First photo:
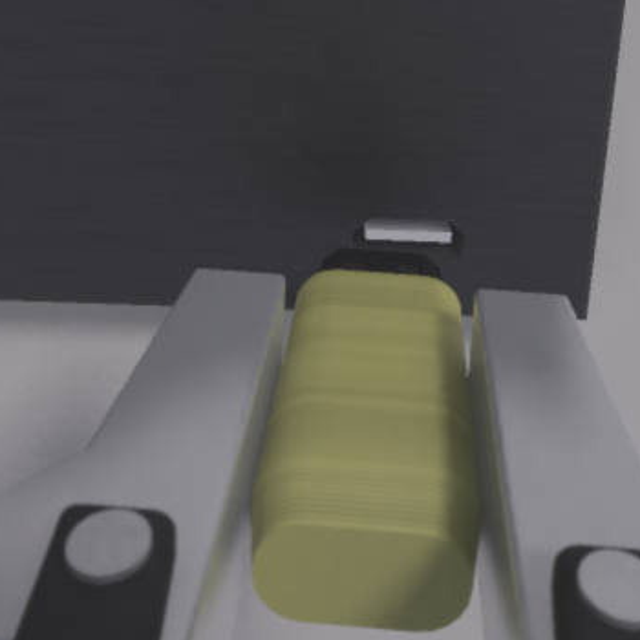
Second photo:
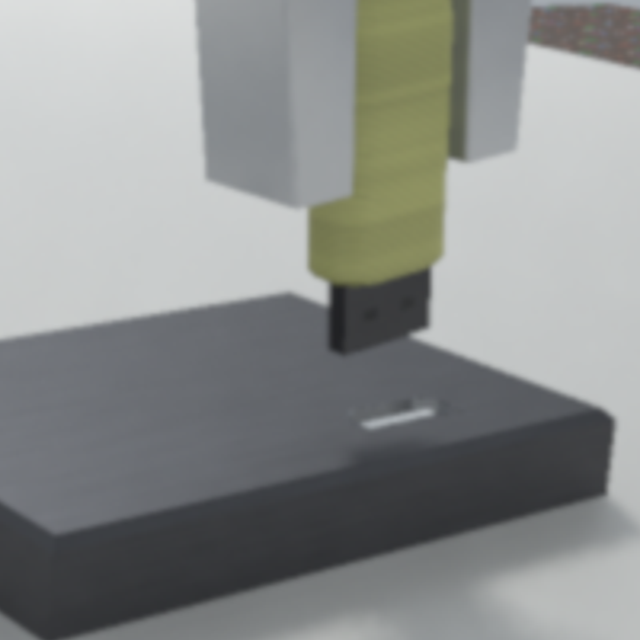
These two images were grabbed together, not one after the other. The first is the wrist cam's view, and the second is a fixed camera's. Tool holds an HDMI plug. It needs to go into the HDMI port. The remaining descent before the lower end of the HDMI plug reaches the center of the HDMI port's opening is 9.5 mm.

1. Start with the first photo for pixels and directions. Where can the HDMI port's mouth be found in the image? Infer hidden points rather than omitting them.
[409, 238]

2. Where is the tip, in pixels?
[380, 267]

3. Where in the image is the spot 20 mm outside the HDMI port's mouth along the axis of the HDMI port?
[427, 326]

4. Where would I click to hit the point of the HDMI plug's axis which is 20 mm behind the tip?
[374, 371]

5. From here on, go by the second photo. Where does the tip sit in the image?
[373, 338]

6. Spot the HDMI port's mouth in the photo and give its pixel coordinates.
[399, 411]

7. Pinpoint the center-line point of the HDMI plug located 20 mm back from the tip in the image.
[377, 174]

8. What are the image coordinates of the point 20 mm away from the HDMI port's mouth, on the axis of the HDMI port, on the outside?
[415, 249]

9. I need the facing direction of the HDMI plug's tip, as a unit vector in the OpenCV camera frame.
[0.05, 0.96, 0.28]

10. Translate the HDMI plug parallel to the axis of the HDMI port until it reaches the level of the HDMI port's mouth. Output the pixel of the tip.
[366, 414]

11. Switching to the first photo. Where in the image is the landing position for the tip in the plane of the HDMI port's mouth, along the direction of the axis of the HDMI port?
[376, 229]

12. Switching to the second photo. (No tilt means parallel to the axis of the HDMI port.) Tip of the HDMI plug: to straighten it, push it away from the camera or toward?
Toward

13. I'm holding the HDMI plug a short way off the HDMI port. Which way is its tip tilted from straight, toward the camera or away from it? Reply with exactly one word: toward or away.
away

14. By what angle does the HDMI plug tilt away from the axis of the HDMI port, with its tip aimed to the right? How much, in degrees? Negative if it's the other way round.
3

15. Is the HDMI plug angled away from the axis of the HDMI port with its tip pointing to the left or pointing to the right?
right

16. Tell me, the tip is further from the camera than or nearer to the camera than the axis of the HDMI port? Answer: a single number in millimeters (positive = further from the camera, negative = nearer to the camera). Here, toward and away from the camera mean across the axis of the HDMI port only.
-2.5

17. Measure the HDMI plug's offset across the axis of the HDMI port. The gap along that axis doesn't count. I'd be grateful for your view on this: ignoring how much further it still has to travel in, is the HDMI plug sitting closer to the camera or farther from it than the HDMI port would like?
closer

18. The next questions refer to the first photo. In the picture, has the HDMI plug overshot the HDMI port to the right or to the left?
It has overshot to the left.

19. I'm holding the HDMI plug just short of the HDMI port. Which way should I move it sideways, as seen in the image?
Right.
